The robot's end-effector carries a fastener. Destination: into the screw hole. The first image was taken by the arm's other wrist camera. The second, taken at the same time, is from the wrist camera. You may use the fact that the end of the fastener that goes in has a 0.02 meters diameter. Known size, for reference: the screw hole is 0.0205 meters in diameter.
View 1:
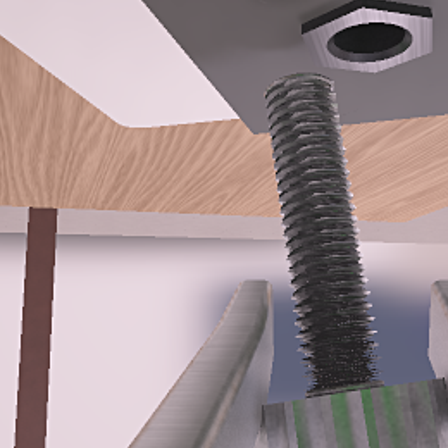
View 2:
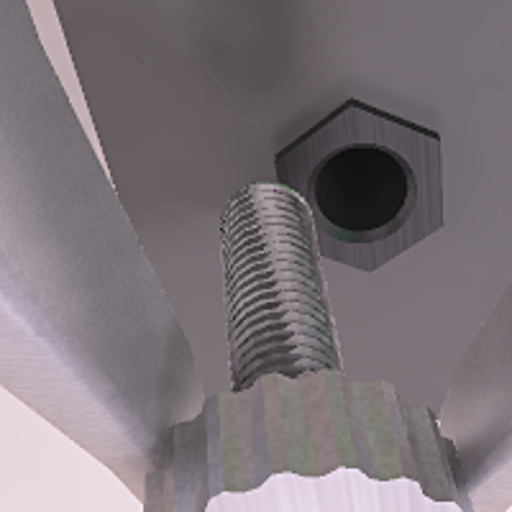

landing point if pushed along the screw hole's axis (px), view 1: (297, 45)
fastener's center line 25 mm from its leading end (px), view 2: (275, 290)
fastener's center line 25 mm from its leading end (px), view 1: (311, 173)

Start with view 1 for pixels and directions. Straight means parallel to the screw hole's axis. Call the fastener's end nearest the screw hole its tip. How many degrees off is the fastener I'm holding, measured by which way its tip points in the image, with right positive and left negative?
-5.8°

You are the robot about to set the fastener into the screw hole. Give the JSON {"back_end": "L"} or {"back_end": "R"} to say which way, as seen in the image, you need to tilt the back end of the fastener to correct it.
{"back_end": "L"}
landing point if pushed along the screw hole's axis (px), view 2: (267, 188)
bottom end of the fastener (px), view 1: (299, 89)
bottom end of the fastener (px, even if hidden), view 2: (266, 223)

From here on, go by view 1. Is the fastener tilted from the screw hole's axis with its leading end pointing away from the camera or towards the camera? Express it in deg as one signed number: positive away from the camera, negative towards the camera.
3.6

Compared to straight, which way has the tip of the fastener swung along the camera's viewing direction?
Away from the camera
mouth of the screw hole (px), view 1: (369, 43)

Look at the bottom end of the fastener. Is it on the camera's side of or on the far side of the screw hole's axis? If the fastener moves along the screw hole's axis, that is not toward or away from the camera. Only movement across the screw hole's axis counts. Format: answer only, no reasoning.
camera's side
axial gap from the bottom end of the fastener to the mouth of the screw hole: 13.3 mm
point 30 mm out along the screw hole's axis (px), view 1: (376, 144)
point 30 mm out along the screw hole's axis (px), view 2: (366, 279)
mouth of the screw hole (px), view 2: (361, 195)

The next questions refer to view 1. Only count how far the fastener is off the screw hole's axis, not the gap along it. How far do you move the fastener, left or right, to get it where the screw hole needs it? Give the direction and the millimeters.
20.4 mm right

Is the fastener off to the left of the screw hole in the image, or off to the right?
It's off to the left.

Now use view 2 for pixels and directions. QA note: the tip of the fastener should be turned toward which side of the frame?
Right
